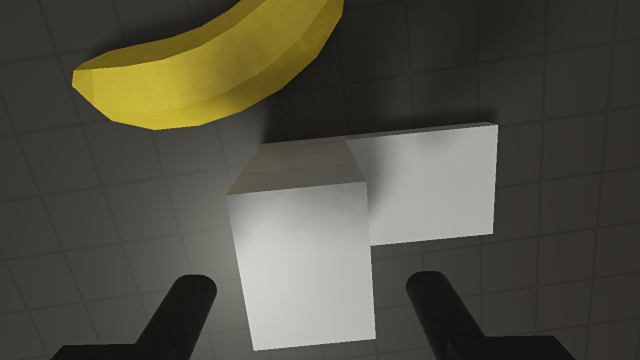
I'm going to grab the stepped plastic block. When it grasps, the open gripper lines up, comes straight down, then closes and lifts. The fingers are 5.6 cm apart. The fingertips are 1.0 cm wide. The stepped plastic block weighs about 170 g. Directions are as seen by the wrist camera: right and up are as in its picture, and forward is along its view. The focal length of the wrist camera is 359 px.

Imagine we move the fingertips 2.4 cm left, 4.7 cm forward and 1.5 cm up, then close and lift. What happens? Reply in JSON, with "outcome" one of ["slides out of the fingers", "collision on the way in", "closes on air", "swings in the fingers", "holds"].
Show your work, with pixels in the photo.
Open fingertips: (193, 220) and (324, 218)
Their height above the table: 2.3 cm
Way in: a finger hits the stepped plastic block at (333, 286).
Answer: {"outcome": "collision on the way in"}

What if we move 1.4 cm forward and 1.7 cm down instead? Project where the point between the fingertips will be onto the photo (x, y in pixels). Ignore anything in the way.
(312, 325)

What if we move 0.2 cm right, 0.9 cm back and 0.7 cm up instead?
(320, 269)

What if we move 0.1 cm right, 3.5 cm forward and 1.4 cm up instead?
(315, 225)

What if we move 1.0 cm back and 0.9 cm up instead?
(311, 265)

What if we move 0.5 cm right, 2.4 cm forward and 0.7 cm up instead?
(326, 247)

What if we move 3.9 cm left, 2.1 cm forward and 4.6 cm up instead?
(204, 141)

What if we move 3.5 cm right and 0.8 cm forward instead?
(421, 279)

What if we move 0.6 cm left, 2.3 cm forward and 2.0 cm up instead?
(297, 212)
